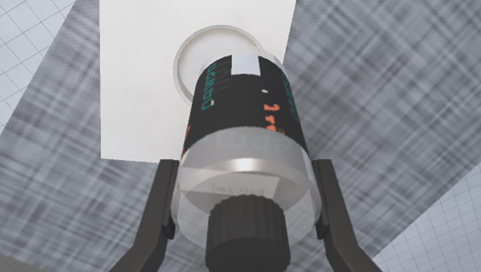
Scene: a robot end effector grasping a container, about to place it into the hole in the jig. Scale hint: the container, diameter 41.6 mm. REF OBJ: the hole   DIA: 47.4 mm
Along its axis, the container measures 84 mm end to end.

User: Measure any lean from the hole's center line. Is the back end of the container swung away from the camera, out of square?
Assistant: Yes
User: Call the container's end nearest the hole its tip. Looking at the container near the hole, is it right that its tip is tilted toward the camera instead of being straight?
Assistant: Yes
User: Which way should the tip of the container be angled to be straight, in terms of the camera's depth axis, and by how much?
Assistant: Away from the camera, 11°
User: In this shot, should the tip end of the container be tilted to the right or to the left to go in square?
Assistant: It should be tilted to the left.
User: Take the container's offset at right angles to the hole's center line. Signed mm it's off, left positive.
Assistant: -8.8 mm
